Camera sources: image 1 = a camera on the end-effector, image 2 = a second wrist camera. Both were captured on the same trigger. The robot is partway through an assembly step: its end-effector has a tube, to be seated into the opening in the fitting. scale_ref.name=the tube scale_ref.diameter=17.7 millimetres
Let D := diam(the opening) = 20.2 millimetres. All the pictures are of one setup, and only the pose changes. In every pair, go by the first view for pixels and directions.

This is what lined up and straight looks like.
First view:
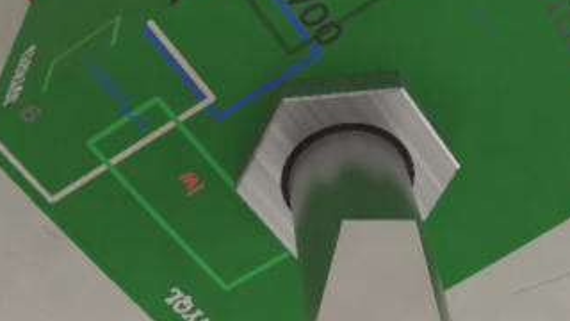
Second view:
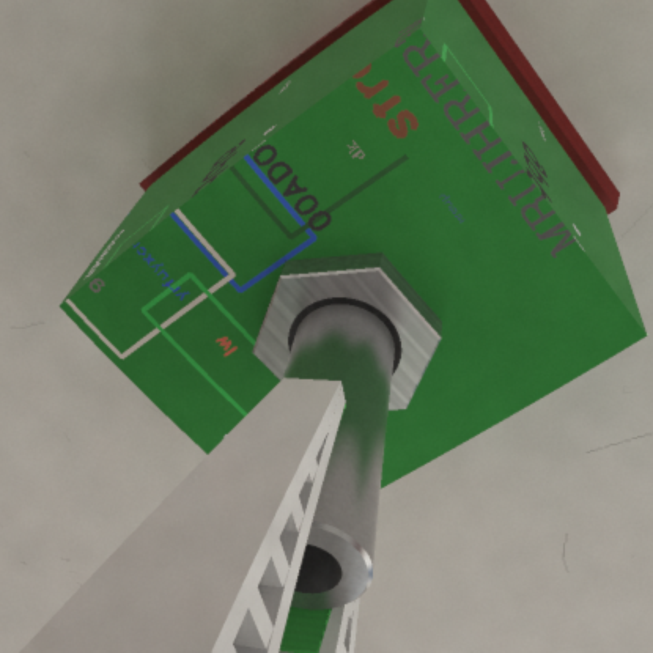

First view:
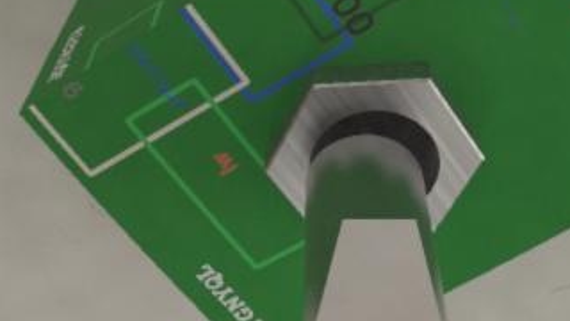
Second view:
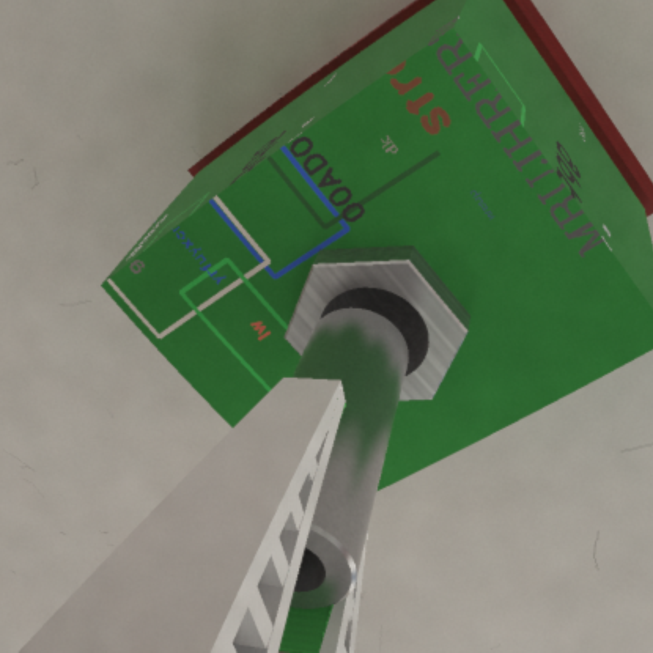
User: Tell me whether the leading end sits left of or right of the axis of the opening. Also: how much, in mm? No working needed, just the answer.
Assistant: Left, 1.8 mm
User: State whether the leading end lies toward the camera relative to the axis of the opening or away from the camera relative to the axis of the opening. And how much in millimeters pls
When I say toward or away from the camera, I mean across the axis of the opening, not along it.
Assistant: 0.0 mm
